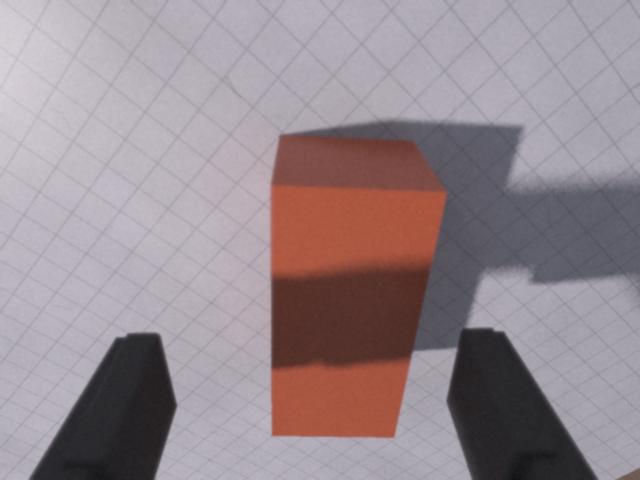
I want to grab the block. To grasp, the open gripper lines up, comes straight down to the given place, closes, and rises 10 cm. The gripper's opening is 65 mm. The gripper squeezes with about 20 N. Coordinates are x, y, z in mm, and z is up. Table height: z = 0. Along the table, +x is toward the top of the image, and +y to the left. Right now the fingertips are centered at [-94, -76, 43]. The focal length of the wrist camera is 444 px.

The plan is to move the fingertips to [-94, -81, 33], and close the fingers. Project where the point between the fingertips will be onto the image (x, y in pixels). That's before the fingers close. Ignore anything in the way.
[331, 335]

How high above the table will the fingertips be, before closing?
33 mm

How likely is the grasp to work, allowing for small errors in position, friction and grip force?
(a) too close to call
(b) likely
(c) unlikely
a

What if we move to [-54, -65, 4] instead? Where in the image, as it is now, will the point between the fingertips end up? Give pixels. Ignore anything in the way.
[266, 142]

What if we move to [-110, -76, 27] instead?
[312, 367]

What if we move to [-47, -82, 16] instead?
[335, 133]
